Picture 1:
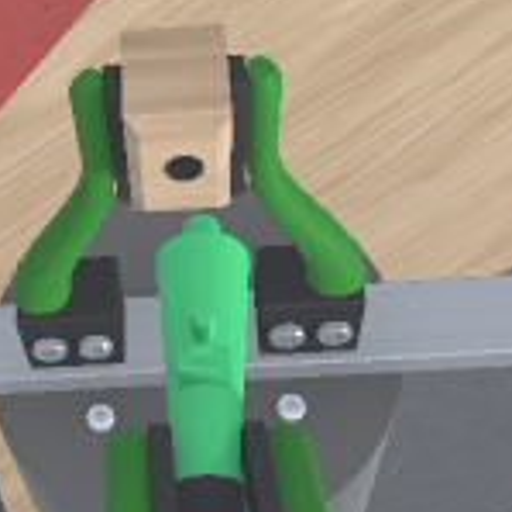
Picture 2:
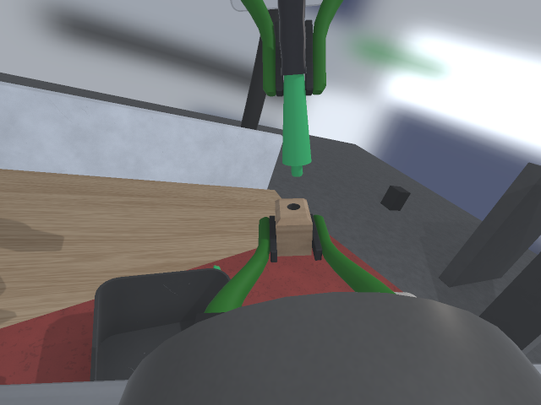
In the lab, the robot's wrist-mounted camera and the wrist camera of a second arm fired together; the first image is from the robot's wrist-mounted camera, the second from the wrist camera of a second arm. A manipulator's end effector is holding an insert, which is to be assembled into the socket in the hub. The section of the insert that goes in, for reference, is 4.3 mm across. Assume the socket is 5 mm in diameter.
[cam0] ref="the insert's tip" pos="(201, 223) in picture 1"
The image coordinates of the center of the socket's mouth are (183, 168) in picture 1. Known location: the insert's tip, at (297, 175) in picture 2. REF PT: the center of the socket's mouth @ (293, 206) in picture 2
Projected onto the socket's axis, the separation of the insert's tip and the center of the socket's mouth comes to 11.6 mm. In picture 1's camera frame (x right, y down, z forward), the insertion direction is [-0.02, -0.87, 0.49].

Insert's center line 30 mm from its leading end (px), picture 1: (206, 447)
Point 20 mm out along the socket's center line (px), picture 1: (191, 302)
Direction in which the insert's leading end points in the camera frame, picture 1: [0.02, -0.85, 0.53]
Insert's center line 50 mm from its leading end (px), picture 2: (292, 21)
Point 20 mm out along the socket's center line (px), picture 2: (293, 158)
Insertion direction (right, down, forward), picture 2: [0.04, 0.87, 0.49]
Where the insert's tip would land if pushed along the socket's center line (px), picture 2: (296, 201)
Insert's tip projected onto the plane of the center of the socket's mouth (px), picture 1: (196, 147)

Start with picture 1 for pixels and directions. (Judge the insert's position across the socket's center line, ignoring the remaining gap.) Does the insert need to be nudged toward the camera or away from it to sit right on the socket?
Away from it

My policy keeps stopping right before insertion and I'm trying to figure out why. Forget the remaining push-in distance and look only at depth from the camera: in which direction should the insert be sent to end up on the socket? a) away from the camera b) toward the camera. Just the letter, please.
a

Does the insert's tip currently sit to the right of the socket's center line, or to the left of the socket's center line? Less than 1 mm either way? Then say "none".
Right

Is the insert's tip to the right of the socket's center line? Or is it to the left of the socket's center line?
Right

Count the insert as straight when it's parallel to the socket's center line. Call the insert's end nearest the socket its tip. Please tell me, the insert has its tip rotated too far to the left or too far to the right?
Too far to the right.

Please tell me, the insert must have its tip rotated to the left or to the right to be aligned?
To the left.

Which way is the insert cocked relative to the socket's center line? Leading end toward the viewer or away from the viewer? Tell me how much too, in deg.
Away, 3°
